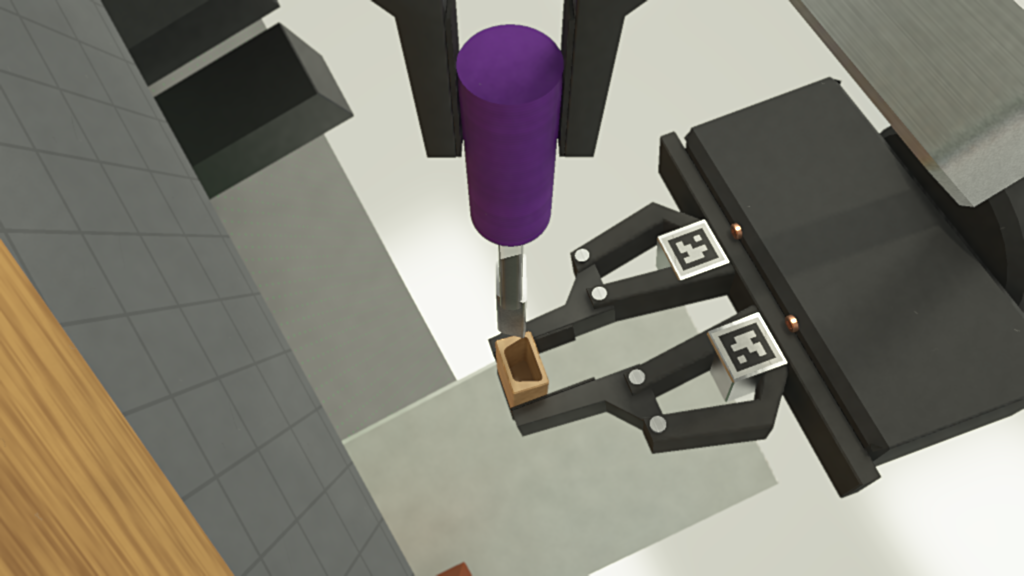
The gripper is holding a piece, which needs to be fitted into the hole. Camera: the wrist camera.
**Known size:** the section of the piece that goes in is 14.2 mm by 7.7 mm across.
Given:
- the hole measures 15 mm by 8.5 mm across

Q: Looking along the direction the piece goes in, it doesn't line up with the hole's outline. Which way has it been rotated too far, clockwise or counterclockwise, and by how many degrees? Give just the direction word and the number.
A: clockwise 18
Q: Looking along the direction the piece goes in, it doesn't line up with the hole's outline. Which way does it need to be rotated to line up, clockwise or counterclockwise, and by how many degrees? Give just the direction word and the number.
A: counterclockwise 18
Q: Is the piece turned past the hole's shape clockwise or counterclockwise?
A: clockwise
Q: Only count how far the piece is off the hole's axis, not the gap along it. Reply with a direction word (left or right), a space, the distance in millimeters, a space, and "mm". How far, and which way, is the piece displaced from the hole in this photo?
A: left 3.3 mm
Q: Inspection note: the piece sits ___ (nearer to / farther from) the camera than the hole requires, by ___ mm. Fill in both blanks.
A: Farther from, 5.4 mm
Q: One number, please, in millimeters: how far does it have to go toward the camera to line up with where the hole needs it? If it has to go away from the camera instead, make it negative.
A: +5.4 mm
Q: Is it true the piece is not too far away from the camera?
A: No
